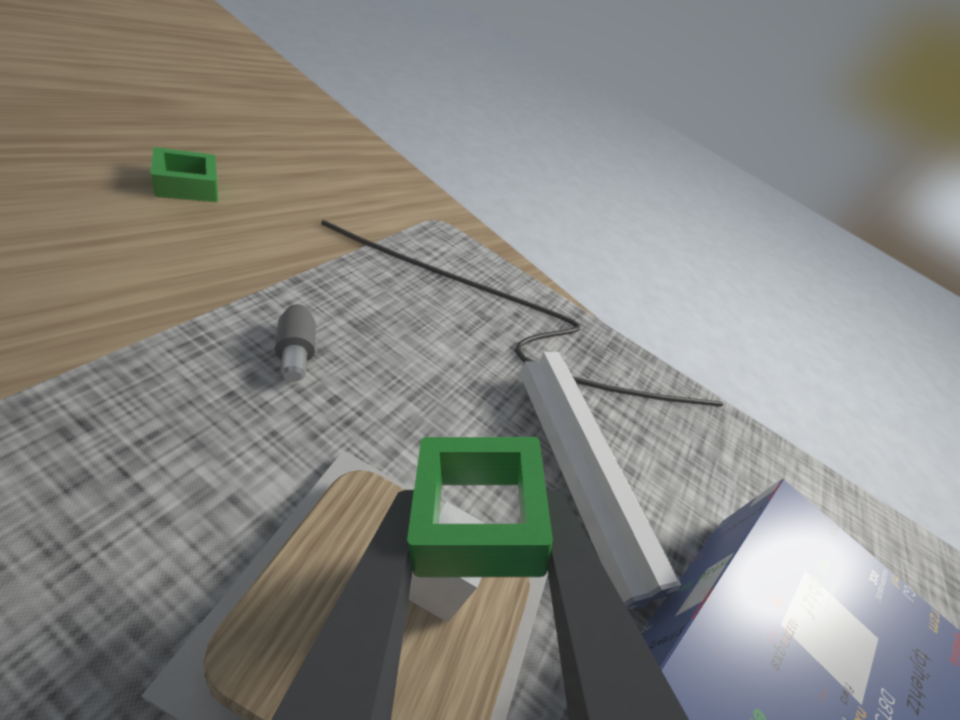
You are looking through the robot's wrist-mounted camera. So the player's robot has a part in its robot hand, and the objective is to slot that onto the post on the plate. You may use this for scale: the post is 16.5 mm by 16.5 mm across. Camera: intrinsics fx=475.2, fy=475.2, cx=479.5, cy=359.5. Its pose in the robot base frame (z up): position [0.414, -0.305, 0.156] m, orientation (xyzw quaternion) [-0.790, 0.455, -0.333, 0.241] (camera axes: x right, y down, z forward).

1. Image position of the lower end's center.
(479, 518)
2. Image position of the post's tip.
(461, 542)
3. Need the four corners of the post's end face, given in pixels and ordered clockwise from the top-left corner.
(446, 501), (499, 531), (477, 587), (418, 553)
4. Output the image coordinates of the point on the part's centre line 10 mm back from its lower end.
(479, 492)
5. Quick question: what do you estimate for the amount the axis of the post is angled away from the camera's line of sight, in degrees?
29
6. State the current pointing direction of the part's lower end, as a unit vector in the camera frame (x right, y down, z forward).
[0.00, 0.79, 0.61]
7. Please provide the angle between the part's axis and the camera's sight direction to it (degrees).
34
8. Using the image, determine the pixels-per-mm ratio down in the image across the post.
3.8
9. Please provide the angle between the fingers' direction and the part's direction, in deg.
74
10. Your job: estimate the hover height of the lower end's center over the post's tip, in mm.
13.8
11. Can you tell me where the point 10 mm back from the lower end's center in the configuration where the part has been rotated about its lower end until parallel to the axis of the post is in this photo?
(493, 498)
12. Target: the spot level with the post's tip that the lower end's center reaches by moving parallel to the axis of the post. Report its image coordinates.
(463, 543)
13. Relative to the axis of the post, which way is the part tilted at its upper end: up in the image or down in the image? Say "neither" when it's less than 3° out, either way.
Up
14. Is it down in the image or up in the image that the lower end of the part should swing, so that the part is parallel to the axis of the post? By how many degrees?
6° up
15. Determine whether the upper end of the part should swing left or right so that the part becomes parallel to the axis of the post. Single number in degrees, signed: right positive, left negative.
+18
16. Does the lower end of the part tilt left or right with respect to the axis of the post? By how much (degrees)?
18° right
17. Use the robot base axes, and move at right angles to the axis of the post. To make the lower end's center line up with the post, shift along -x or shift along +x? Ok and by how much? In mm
0.1 mm -x
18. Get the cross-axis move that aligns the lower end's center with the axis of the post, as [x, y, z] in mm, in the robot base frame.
[-0.1, 0.7, 0.0]
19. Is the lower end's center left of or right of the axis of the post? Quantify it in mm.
0.7 mm right
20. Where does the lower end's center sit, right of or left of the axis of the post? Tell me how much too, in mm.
0.7 mm right
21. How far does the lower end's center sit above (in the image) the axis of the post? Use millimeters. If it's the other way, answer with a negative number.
-0.2
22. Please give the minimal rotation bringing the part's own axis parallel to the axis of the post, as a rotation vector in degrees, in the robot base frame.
[19, 1, 0]
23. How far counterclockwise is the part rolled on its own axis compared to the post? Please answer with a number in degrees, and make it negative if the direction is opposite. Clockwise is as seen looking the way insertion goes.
+21
